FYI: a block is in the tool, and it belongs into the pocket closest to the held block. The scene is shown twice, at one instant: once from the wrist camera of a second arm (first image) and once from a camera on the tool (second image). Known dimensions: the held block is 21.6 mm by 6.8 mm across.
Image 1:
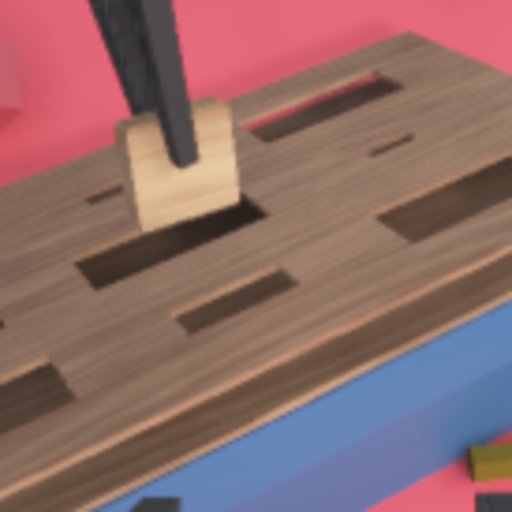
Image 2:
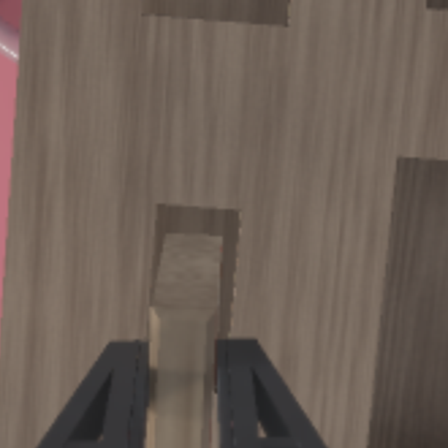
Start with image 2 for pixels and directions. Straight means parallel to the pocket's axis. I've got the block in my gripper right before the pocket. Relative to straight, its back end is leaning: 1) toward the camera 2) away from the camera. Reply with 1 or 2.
2
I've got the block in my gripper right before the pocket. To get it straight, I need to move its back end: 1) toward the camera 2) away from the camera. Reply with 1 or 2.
1
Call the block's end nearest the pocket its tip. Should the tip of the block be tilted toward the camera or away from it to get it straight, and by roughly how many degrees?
Away from the camera, 6°
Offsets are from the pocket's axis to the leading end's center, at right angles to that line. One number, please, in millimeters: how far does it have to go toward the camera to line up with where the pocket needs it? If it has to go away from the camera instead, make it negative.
-5.6 mm
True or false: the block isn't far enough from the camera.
True
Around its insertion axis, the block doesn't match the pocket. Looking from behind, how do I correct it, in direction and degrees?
Clockwise by 2°
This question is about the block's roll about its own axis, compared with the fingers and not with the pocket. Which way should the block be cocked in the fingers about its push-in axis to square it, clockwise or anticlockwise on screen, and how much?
anticlockwise, 3°
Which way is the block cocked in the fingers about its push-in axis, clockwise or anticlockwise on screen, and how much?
clockwise, 3°
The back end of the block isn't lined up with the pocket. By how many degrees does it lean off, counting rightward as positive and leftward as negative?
-3°
